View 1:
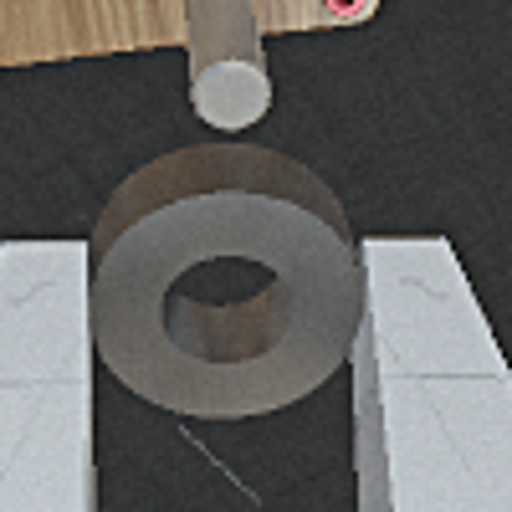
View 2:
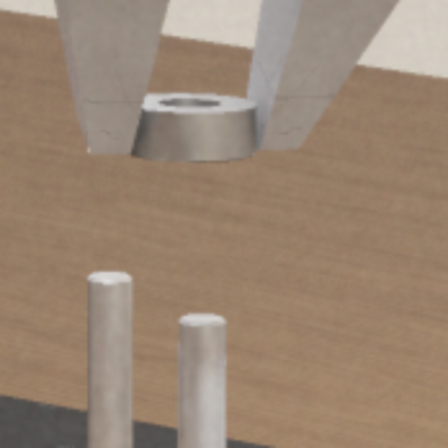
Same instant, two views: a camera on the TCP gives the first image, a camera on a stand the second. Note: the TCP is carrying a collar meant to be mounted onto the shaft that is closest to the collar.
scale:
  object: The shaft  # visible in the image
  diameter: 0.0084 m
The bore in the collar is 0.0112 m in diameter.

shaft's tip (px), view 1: [231, 98]
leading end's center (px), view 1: [221, 255]
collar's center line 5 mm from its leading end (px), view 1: [224, 286]
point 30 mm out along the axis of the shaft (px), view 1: [252, 249]
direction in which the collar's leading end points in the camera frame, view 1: [-0.01, -0.58, 0.82]
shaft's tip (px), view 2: [202, 318]
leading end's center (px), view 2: [189, 152]
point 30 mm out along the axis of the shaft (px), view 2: [203, 149]
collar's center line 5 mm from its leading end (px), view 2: [189, 123]
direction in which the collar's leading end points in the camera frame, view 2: [-0.04, 0.97, 0.23]
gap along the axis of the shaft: 30 mm
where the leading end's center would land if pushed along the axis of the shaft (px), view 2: [188, 319]
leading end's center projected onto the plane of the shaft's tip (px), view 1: [206, 104]
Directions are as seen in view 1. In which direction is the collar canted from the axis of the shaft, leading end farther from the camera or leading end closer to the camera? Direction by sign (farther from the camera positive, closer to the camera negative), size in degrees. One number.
0
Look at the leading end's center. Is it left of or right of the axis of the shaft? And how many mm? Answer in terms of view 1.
3 mm left
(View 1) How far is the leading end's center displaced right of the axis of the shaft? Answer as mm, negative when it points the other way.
-3
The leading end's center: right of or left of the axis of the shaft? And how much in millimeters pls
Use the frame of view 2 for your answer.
2 mm left
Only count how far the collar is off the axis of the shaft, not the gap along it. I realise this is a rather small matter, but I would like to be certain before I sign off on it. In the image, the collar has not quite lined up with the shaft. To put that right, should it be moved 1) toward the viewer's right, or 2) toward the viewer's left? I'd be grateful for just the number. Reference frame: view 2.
1
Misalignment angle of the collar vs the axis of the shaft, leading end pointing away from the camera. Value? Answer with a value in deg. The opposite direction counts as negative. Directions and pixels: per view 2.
0
